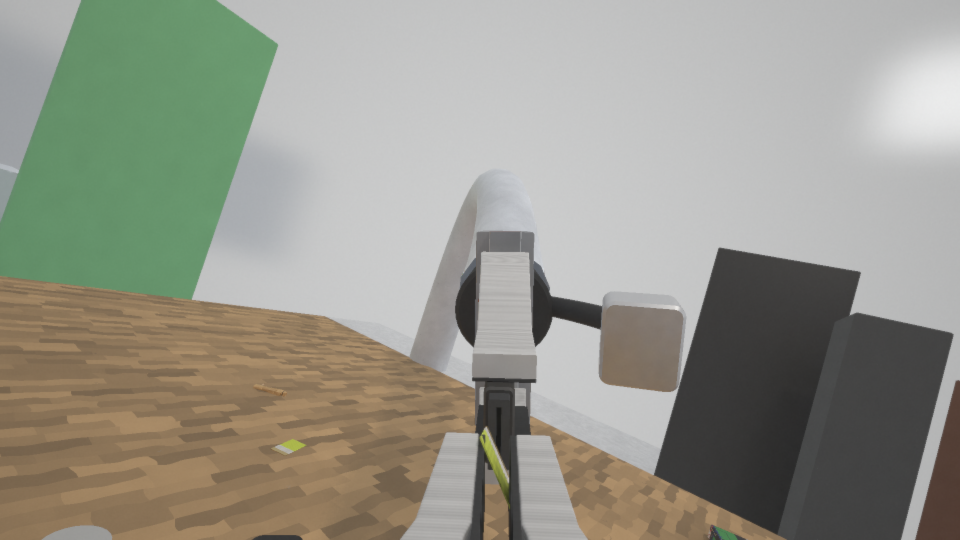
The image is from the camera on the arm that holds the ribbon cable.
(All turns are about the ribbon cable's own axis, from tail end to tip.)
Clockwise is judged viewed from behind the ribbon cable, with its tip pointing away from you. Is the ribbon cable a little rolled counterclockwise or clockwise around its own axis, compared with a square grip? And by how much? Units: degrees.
Counterclockwise, 26°
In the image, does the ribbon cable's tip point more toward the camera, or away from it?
Away
